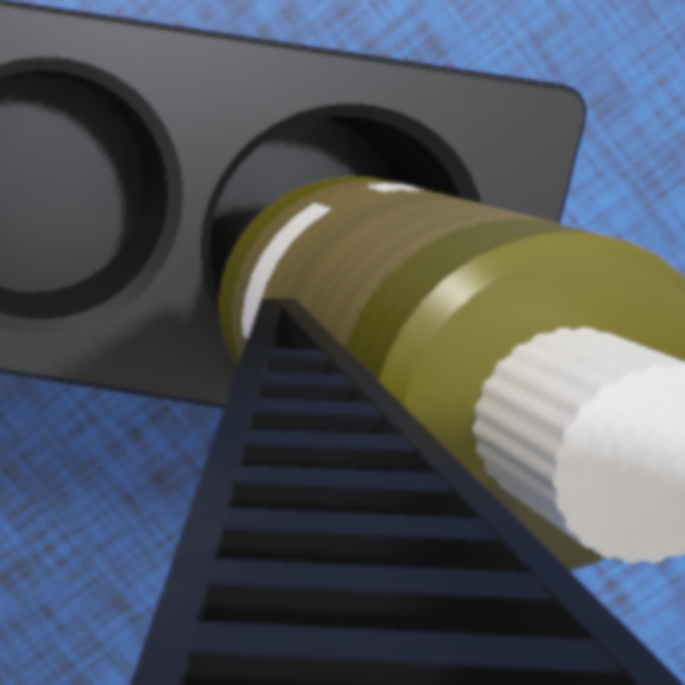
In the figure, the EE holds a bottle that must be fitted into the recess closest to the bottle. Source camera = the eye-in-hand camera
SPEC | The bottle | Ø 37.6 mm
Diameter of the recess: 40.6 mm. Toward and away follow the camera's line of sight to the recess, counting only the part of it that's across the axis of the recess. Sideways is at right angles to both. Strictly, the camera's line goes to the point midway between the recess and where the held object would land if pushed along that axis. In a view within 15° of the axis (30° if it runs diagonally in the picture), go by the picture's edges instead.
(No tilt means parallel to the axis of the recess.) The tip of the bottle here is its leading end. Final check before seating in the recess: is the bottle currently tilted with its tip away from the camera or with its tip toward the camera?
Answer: It is tilted with its tip 5° toward the camera.
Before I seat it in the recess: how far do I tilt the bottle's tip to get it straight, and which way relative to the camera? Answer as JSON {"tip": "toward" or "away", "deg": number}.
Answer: {"tip": "away", "deg": 5}
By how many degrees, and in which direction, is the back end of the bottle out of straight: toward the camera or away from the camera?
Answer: 5°, away from the camera
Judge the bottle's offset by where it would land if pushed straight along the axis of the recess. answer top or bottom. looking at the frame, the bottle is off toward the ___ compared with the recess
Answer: bottom
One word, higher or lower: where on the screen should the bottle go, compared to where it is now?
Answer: higher
